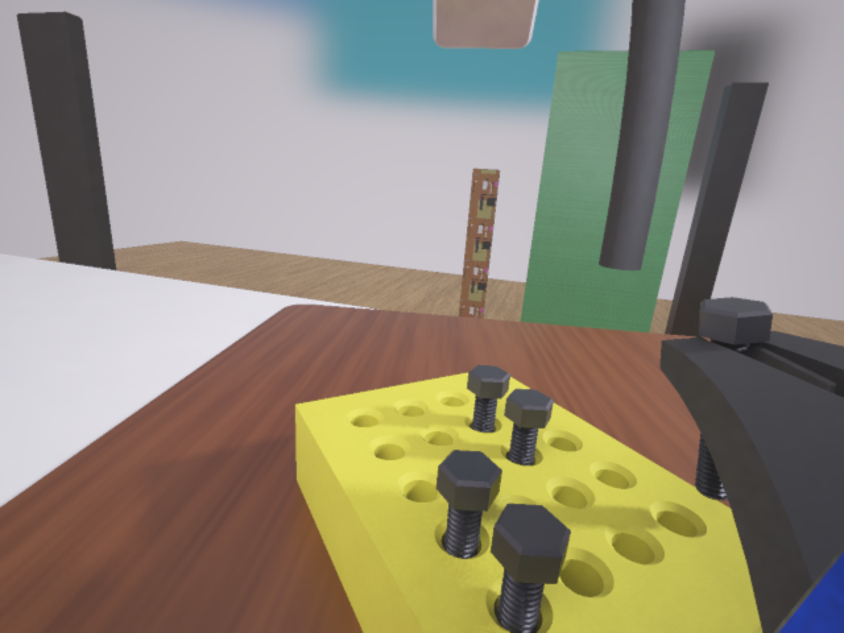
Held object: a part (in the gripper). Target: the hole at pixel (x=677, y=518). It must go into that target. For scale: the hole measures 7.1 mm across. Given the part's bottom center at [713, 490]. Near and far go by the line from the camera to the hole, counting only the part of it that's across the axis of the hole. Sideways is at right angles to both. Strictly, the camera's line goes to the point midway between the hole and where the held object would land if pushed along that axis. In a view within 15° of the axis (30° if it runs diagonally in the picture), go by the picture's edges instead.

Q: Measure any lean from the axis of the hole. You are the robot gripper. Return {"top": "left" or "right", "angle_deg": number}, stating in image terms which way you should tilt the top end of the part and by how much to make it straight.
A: {"top": "right", "angle_deg": 7.3}
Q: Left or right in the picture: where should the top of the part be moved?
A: Right
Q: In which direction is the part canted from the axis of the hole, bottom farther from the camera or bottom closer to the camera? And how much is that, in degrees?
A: Farther, 6.2 degrees
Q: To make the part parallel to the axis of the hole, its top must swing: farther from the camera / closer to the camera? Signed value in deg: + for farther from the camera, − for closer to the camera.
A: 6.2
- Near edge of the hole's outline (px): [674, 528]
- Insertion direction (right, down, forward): [-0.07, 0.96, 0.29]
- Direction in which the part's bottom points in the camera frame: [0.10, 0.95, 0.29]
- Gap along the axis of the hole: 6.9 mm
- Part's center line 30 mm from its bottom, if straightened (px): [759, 341]
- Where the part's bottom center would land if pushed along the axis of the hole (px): [703, 520]
